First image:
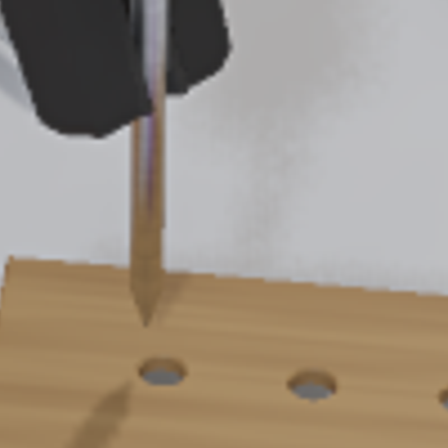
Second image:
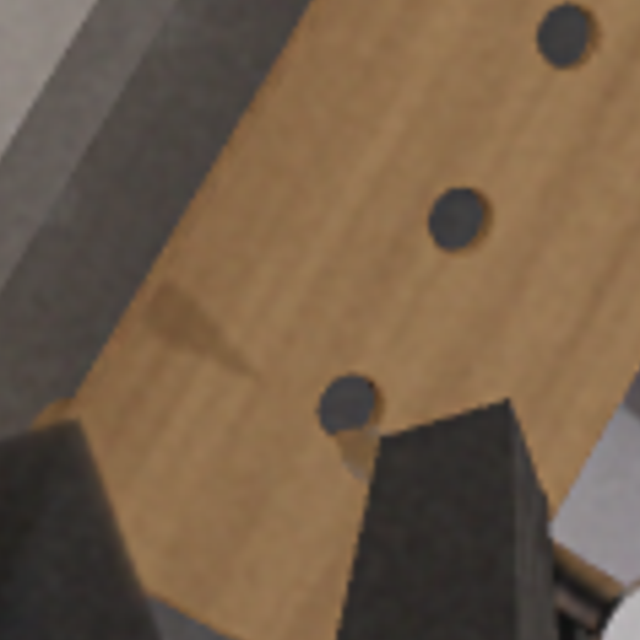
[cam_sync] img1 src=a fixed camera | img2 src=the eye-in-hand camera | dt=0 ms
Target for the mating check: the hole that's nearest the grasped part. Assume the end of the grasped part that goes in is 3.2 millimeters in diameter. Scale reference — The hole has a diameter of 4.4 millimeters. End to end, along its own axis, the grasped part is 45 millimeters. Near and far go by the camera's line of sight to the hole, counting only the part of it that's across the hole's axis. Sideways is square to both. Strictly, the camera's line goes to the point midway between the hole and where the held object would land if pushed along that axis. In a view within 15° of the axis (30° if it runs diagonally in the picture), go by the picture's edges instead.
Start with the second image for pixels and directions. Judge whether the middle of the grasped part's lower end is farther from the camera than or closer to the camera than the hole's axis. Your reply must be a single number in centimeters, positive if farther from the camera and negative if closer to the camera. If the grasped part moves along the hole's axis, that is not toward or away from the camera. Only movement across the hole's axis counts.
-0.2

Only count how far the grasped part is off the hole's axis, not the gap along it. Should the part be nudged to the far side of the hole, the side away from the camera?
Yes

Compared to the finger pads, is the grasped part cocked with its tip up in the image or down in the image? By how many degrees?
Up, 2°

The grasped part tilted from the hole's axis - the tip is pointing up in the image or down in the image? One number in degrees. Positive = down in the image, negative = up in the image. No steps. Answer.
-1

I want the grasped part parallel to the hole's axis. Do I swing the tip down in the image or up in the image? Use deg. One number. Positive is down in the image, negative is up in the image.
1

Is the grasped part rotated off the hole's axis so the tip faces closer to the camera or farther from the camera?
Closer

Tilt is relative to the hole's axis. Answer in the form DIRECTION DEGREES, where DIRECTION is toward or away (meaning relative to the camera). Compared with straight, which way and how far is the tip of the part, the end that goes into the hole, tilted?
toward 2

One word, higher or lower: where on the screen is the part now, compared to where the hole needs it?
lower
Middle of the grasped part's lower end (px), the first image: (146, 326)
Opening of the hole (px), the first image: (162, 370)
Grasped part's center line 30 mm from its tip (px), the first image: (149, 68)
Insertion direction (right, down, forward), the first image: [-0.01, 0.81, 0.59]
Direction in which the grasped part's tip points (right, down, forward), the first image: [0.02, 0.79, 0.62]
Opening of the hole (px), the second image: (351, 409)
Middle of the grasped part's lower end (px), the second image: (337, 433)
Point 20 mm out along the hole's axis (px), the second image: (471, 475)
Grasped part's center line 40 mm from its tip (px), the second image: (623, 621)
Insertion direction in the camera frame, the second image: [-0.40, -0.09, 0.91]
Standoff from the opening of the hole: 0.4 cm
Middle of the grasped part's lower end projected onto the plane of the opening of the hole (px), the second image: (317, 422)
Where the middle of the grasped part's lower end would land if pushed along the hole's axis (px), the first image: (144, 357)
